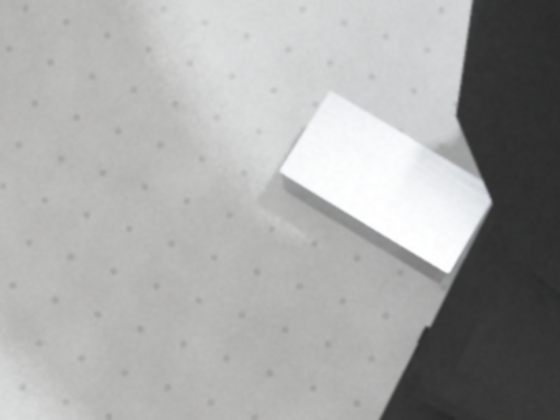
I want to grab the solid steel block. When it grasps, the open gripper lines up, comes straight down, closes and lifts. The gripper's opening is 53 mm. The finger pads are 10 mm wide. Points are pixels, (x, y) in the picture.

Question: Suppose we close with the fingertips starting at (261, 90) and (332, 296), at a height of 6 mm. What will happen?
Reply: It slips out as the fingers close.
